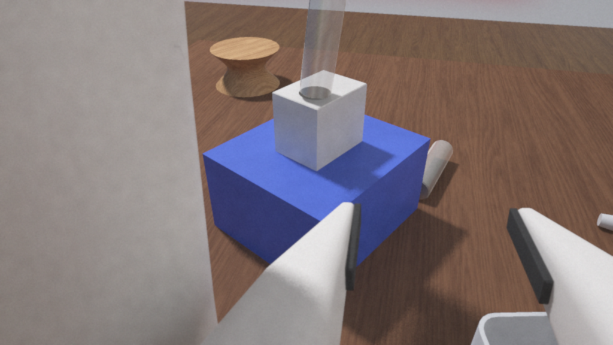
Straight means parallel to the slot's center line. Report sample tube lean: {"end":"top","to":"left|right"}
{"end":"top","to":"right"}
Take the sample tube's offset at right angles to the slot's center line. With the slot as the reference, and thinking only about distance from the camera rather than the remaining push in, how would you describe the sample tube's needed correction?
Further from the camera
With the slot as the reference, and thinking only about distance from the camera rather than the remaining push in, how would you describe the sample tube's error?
Closer to the camera than the target
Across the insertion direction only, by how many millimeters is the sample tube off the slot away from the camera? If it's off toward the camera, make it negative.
-6.1 mm
